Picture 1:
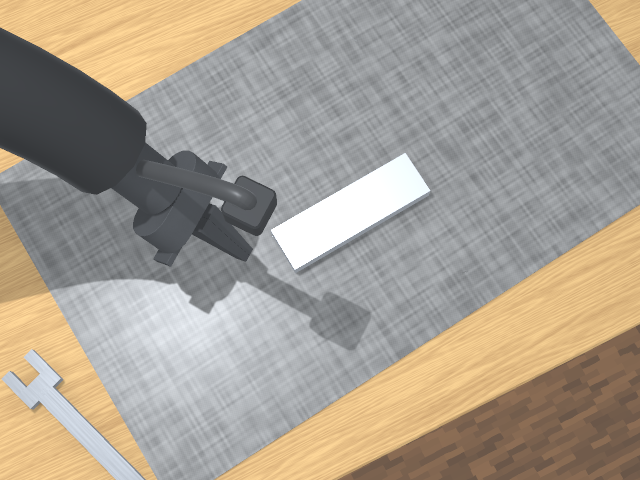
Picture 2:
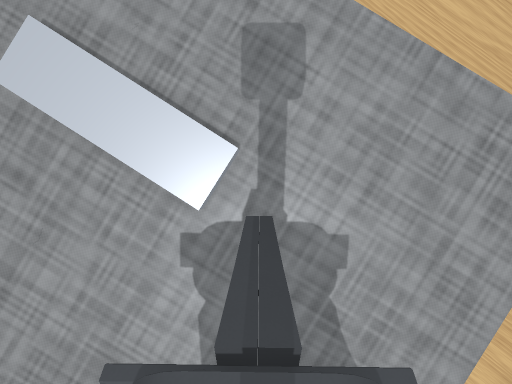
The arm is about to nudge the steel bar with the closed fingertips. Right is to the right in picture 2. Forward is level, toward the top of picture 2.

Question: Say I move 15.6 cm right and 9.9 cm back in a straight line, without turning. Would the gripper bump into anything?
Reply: No
